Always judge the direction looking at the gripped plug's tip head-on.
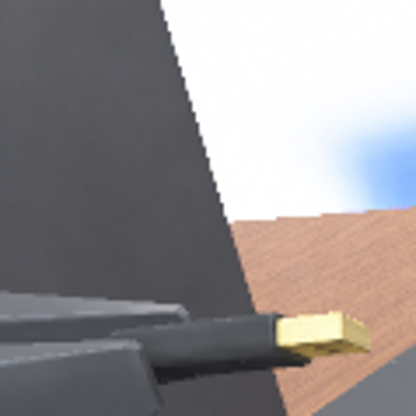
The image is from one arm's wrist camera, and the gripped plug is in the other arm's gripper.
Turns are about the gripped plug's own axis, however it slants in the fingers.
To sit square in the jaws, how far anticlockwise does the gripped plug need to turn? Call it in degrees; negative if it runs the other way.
30.1
